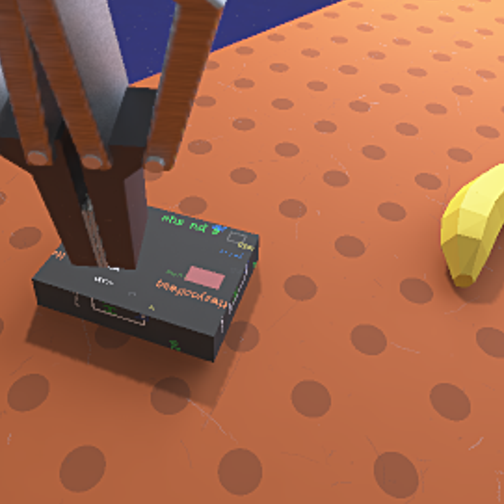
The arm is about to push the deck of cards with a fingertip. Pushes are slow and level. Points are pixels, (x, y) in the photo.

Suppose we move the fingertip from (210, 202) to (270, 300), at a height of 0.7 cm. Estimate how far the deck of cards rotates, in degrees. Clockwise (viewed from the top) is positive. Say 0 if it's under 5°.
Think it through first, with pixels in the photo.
In the photo, it goes mostly down.
The center of mass is at (152, 268).
The push's line passes right of the center of mass.
Pushing down, right of the center of mass, turns it clockwise.
Answer: 33
